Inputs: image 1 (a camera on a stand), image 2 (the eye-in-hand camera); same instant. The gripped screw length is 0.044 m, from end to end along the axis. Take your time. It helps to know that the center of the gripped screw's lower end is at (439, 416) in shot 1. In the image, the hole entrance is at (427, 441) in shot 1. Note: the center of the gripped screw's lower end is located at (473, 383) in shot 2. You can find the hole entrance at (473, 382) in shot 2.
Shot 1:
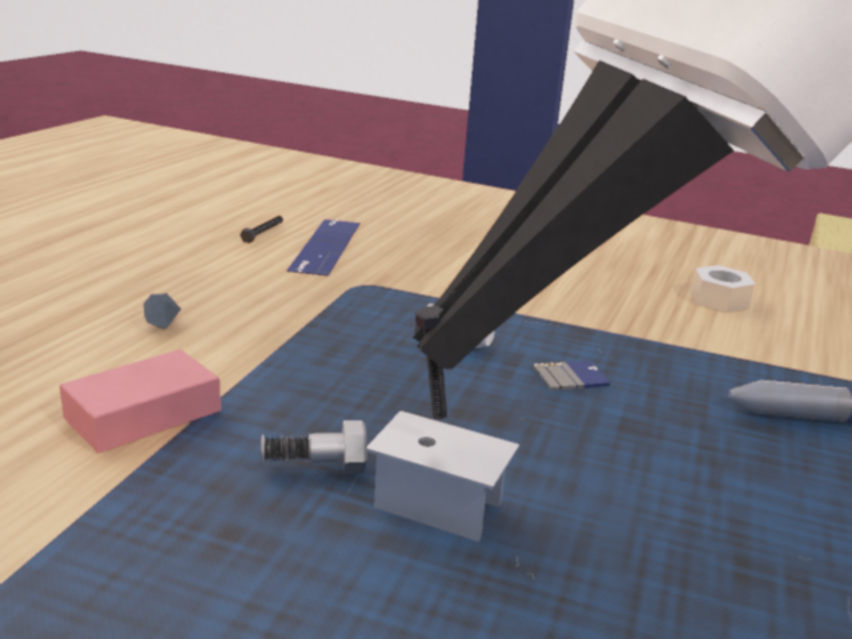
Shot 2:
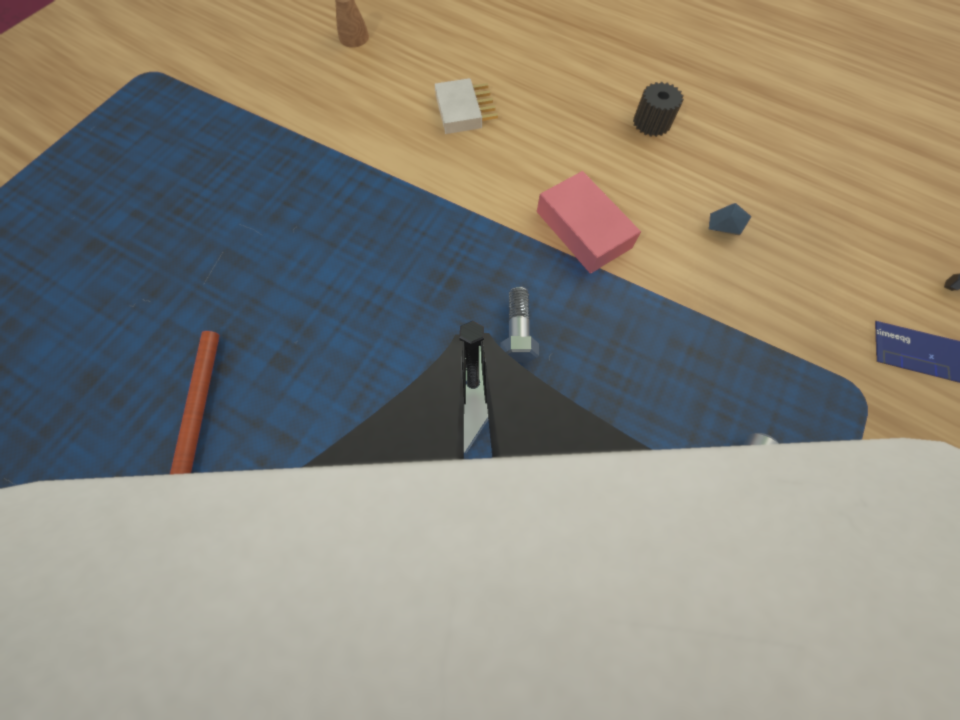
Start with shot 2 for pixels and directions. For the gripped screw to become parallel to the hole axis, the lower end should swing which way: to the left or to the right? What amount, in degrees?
1° right
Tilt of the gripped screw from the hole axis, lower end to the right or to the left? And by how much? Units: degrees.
1° left
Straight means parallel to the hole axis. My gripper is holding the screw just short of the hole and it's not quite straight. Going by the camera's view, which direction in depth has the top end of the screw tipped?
Away from the camera
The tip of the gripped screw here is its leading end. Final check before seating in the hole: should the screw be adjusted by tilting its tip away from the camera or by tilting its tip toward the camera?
It should be adjusted by tilting its tip 9° away from the camera.
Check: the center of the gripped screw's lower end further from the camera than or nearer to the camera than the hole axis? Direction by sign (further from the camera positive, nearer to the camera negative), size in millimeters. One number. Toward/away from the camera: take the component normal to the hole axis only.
-4
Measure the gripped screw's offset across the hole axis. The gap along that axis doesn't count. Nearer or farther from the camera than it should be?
nearer
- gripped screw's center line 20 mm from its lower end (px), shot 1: (435, 370)
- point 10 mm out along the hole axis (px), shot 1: (428, 419)
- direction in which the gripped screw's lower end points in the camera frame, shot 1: [0.09, 0.89, 0.45]
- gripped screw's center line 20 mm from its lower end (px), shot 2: (472, 362)
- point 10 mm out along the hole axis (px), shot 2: (472, 375)
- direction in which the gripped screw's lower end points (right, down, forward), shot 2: [0.00, 0.50, 0.87]
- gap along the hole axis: 11 mm
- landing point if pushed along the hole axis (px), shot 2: (473, 390)
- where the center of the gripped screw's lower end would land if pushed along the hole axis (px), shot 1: (437, 441)
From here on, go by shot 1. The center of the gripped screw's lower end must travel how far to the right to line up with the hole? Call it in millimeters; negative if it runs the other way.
-4
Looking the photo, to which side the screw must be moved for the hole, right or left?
Left
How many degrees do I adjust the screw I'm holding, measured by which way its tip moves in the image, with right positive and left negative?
-9°
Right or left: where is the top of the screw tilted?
left
